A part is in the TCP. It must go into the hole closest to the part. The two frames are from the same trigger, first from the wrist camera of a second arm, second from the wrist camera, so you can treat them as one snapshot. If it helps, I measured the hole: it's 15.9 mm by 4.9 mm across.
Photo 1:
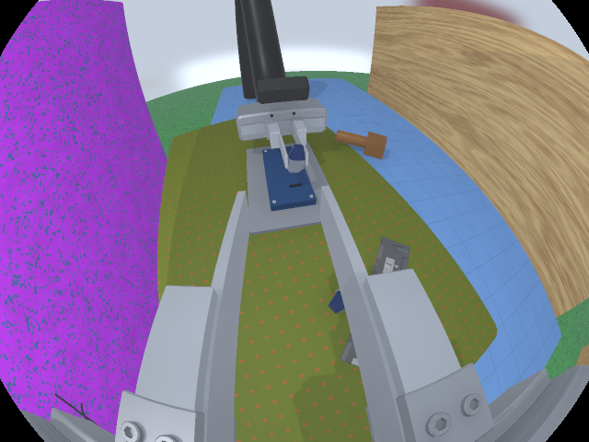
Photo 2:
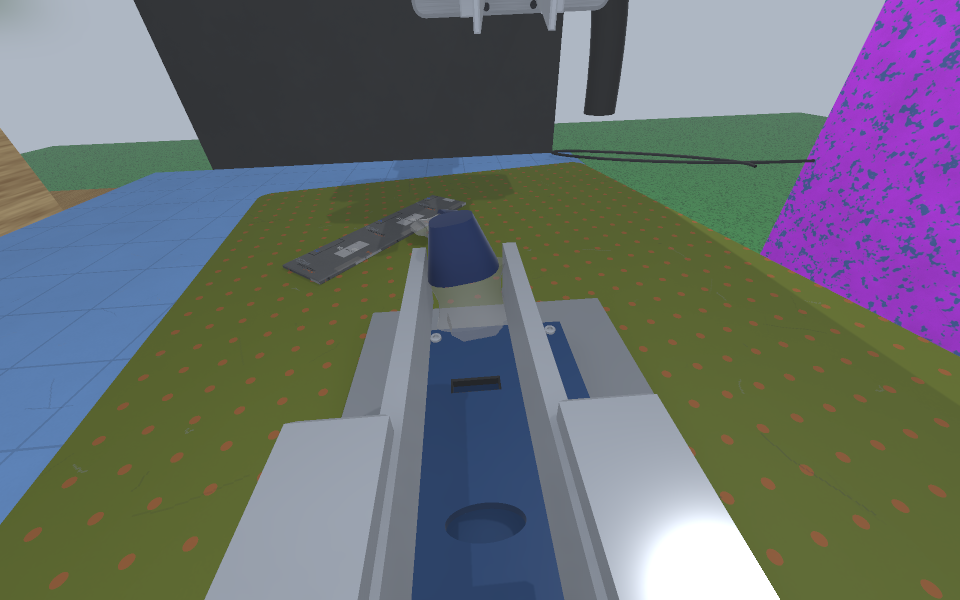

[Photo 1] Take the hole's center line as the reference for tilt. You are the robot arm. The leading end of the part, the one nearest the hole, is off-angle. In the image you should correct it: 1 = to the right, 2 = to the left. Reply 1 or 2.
1
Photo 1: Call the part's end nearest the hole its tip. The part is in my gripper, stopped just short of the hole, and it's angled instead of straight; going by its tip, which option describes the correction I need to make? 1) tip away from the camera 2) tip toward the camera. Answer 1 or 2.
2
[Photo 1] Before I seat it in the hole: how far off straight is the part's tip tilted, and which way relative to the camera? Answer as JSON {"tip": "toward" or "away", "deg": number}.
{"tip": "away", "deg": 2}
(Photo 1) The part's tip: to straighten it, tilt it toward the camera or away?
Toward, by 2°.
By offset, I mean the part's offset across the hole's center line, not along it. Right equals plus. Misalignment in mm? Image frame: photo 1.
-2.0 mm
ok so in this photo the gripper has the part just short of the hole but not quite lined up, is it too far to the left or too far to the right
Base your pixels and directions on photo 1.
too far to the left
